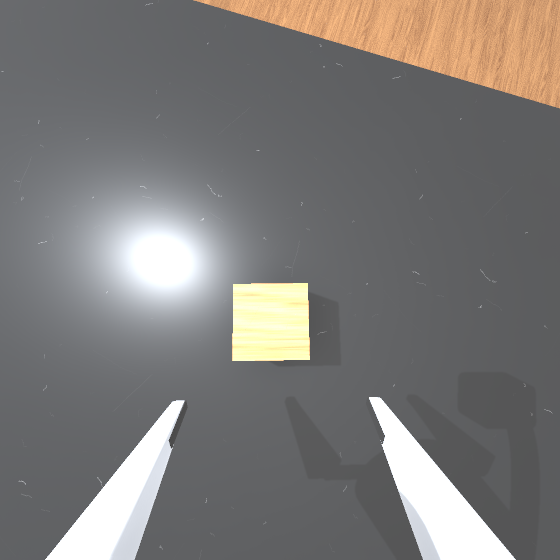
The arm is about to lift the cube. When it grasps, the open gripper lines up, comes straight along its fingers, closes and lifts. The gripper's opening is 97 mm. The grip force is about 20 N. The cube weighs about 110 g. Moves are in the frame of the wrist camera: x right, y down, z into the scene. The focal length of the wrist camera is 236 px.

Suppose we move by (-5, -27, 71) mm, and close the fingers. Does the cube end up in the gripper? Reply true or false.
true

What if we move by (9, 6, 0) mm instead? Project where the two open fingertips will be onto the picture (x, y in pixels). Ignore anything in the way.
(204, 415) and (383, 411)

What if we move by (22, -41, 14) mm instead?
(233, 322) and (394, 320)

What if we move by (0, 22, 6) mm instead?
(191, 437) and (362, 433)

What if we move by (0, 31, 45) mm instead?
(211, 413) and (343, 411)
